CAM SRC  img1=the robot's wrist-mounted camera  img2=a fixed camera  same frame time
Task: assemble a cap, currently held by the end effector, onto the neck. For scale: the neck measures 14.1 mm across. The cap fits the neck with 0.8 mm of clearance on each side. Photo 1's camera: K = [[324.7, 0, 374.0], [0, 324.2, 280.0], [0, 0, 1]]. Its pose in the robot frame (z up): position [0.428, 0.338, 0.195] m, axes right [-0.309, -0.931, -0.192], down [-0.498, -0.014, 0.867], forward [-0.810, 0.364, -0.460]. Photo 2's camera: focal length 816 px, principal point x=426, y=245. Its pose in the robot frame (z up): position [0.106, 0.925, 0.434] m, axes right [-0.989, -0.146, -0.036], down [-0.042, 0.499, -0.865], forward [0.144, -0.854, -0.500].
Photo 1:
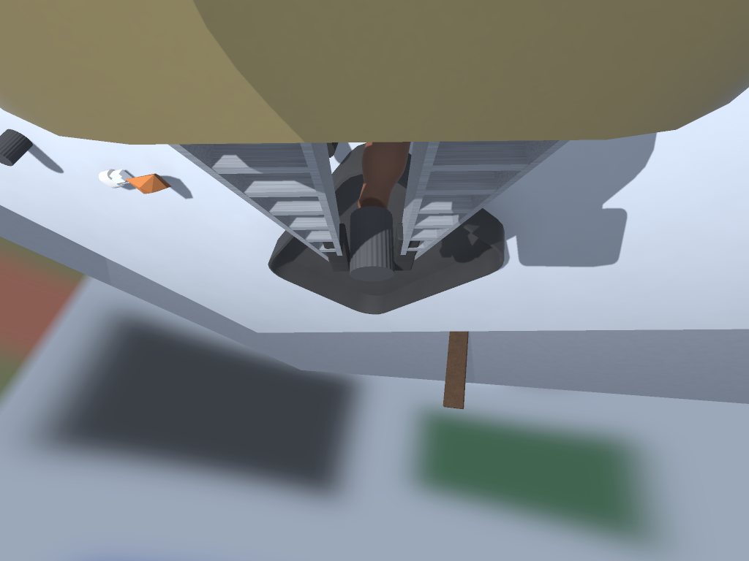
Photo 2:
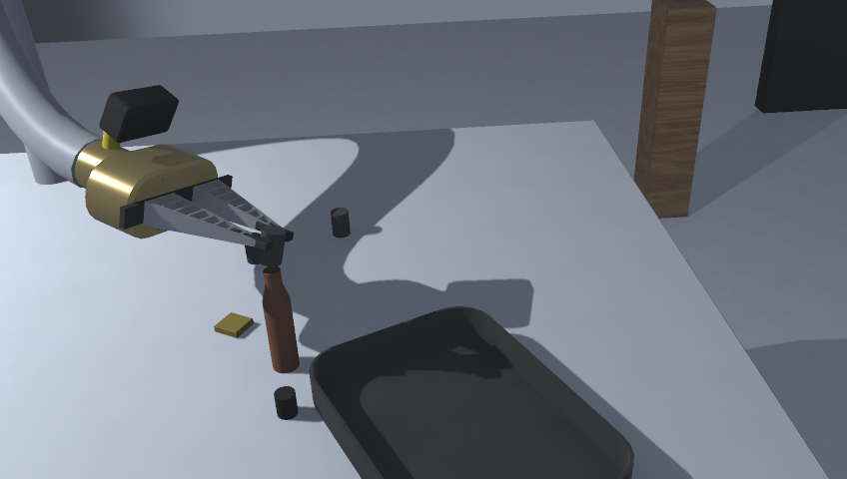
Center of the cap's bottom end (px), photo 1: x=371, y=217
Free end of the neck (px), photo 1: x=372, y=206
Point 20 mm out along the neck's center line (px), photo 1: x=363, y=241
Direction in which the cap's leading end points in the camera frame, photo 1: [-0.02, -0.95, 0.33]
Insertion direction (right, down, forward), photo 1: [0.19, -0.87, 0.46]
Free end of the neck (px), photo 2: x=271, y=270
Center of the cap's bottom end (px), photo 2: x=269, y=261
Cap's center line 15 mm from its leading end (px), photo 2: x=271, y=244
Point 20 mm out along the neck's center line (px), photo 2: x=268, y=248
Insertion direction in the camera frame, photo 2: [0.04, 0.87, 0.50]
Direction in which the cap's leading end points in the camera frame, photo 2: [-0.20, 0.90, 0.39]
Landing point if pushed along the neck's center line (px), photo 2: x=270, y=269
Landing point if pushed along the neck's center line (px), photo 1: x=374, y=205

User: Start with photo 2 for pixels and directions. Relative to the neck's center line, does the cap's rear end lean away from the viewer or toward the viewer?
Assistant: Away

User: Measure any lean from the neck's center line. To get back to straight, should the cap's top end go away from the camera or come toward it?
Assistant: Toward

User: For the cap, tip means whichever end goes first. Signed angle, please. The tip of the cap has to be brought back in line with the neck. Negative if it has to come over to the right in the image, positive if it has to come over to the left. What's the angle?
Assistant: -15°

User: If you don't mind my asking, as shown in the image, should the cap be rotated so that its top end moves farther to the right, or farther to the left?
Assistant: Its top end should move 15° farther to the left.

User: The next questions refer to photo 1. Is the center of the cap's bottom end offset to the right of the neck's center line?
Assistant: Yes

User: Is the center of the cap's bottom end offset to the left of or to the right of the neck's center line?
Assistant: Right
